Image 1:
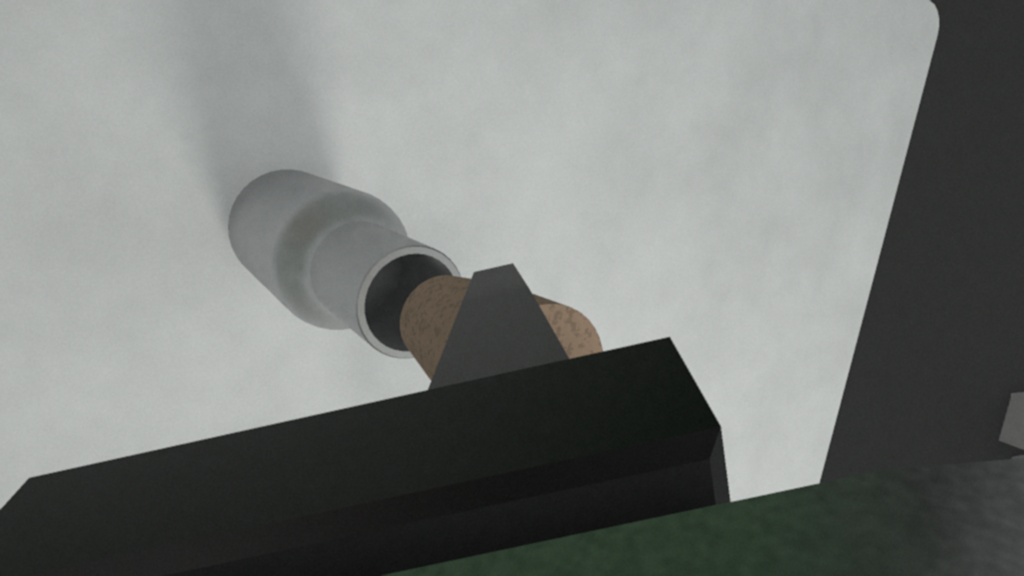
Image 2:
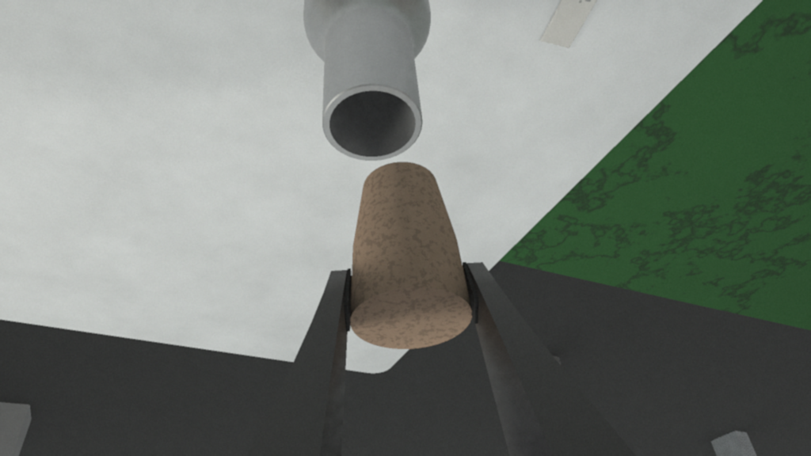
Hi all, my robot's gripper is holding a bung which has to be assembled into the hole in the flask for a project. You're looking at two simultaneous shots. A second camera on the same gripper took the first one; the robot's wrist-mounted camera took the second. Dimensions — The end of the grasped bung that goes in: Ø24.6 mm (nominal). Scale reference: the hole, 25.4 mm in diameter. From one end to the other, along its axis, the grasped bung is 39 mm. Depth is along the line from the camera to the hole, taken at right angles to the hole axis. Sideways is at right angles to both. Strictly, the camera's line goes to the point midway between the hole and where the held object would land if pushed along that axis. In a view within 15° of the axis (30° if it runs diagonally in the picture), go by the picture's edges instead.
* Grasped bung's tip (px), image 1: (441, 319)
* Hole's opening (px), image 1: (412, 303)
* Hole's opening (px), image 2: (372, 125)
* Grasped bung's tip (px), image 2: (400, 188)
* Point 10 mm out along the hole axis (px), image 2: (373, 149)
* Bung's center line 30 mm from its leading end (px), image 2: (408, 287)
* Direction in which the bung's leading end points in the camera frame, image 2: [-0.07, -0.78, 0.63]
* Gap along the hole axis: 30 mm
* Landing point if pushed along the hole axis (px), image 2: (393, 112)
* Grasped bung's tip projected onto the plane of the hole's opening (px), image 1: (389, 287)
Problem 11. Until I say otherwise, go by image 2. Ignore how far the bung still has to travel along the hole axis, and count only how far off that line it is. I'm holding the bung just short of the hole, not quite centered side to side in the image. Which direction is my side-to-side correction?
Leftward.
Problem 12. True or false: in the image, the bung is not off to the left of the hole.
True
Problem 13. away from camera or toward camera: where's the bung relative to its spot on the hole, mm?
toward camera, 4 mm
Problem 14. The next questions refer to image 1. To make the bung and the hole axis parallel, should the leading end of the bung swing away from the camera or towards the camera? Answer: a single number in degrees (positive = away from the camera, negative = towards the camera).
0
